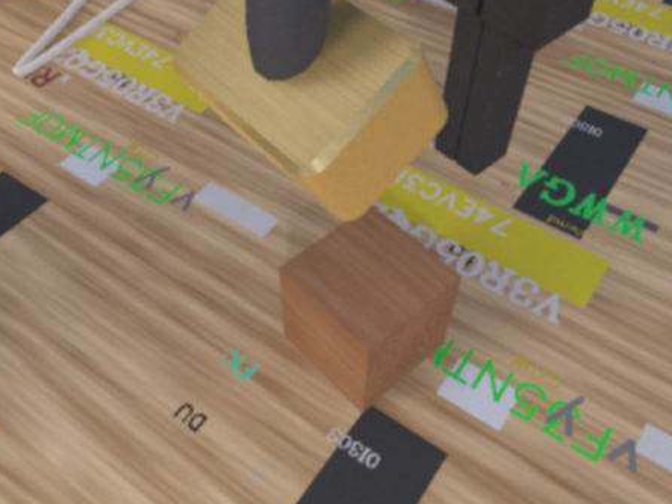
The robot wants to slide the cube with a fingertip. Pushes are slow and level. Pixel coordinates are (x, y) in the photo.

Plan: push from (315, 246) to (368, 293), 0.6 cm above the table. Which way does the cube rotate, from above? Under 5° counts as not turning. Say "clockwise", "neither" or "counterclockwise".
clockwise
